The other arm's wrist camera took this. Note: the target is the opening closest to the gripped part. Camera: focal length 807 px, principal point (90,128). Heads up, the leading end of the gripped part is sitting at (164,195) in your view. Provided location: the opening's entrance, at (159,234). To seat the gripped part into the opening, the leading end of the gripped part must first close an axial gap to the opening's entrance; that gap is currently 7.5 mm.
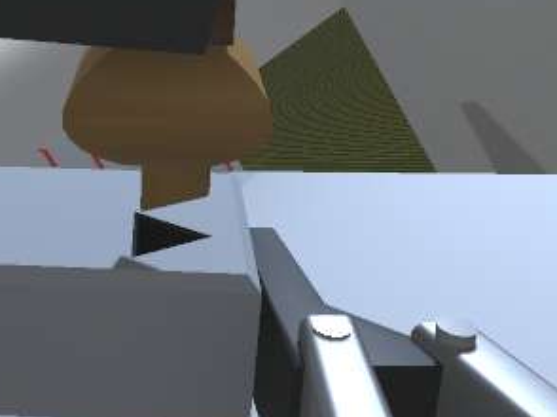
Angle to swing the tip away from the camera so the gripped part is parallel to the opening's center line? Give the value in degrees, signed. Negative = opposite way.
+1

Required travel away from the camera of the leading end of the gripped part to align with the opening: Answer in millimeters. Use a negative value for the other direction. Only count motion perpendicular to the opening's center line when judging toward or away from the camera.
+2.6

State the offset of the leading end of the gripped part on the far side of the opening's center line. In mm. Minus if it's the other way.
-2.6
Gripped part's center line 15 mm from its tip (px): (167,89)
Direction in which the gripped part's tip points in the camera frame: [0.01, 0.93, 0.37]
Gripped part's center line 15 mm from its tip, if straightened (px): (167,89)
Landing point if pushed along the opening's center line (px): (162,244)
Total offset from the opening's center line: 2.6 mm
